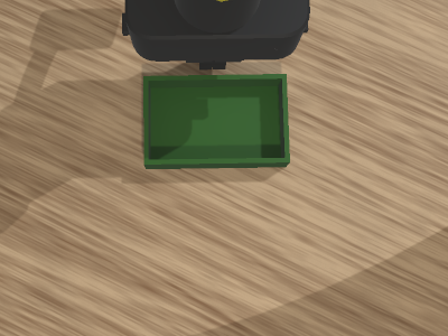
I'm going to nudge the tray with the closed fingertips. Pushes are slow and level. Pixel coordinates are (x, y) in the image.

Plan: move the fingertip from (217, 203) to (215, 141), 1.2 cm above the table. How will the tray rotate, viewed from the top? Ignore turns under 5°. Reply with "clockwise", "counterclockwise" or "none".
none
